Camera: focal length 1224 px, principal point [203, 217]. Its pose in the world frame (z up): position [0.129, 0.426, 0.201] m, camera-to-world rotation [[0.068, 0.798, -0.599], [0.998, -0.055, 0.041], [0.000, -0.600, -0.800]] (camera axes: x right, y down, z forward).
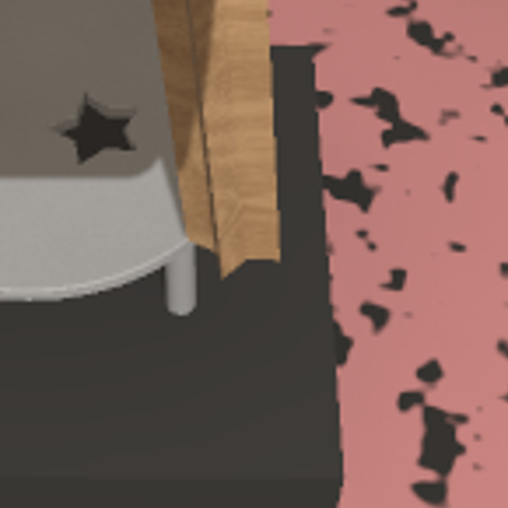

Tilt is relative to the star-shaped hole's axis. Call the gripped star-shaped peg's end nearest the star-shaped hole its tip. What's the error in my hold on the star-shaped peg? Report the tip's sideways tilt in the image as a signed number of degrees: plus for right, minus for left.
4°
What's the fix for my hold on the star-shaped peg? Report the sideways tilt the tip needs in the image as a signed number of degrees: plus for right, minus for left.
-4°
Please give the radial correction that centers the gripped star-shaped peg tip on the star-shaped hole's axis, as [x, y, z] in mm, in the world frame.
[-26.1, -19.8, 0.0]
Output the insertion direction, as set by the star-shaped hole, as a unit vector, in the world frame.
[0.00, 0.00, -1.00]
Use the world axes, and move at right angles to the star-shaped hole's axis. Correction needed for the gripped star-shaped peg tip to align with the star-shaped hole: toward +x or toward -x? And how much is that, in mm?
26.1 mm -x
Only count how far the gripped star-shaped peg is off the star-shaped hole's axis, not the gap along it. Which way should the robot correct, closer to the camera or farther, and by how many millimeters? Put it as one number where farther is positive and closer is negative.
+25.8 mm
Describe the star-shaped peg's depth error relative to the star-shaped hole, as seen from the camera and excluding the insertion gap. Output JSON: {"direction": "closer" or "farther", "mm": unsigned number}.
{"direction": "closer", "mm": 25.8}
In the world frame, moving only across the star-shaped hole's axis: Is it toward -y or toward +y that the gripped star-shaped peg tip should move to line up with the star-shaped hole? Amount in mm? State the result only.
19.8 mm -y
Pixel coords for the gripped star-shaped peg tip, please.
[237, 237]
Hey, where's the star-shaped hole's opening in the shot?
[97, 127]
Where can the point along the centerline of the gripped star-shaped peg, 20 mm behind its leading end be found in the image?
[229, 147]
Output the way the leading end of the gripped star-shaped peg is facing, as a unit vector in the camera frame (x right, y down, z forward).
[0.08, 0.59, 0.80]
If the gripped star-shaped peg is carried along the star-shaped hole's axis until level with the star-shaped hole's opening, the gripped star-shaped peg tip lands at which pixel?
[237, 256]
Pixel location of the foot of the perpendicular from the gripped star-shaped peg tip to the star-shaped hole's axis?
[95, 107]
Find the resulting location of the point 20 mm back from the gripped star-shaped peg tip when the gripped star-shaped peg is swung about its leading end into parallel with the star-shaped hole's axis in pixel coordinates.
[241, 146]
